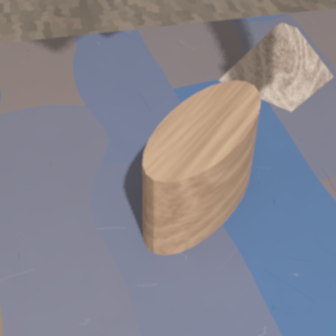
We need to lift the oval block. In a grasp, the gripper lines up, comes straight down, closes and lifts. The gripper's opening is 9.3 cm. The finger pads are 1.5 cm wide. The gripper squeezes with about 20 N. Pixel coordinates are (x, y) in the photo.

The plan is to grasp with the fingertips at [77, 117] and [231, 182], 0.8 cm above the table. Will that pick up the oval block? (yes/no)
no
